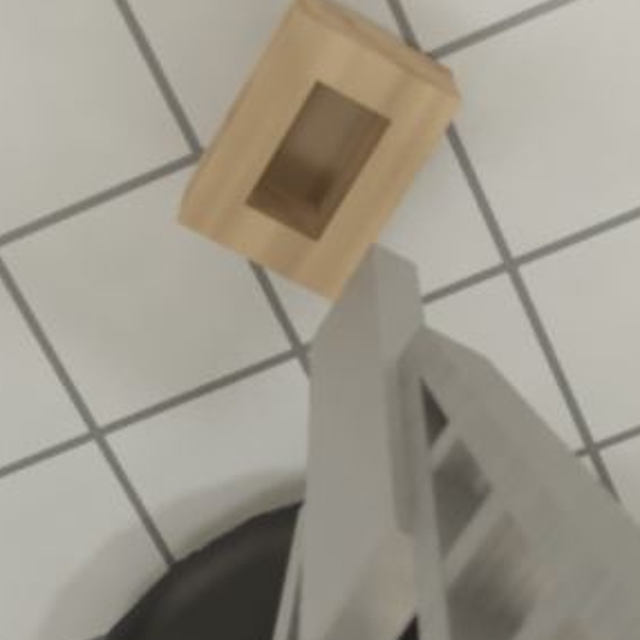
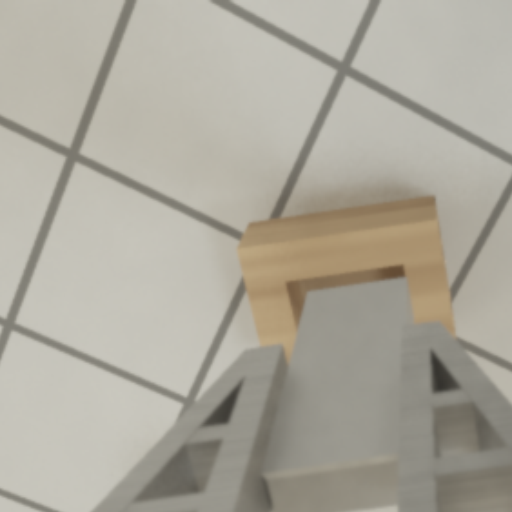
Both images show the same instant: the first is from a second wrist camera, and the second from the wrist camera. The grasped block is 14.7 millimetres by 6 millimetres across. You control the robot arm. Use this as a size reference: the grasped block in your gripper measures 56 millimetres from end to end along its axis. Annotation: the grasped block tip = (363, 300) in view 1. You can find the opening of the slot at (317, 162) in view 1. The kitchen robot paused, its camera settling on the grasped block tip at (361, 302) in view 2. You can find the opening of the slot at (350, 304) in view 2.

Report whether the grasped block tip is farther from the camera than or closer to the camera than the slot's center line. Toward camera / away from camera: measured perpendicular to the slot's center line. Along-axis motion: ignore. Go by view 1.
Farther
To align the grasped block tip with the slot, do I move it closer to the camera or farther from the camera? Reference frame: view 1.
Closer
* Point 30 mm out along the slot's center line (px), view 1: (314, 249)
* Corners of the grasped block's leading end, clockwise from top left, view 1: (374, 244), (410, 263), (352, 354), (316, 336)
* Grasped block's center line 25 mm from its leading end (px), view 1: (368, 406)
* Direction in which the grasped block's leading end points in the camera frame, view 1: [-0.02, -0.31, 0.95]
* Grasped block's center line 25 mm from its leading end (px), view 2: (353, 368)
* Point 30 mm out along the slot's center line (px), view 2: (340, 374)
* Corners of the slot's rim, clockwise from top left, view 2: (285, 281), (403, 264), (414, 327), (299, 344)
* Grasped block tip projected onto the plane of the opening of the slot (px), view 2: (367, 250)
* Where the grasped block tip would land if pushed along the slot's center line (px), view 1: (358, 220)
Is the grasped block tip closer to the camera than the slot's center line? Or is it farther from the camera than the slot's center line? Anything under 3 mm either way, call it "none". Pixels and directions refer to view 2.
Closer
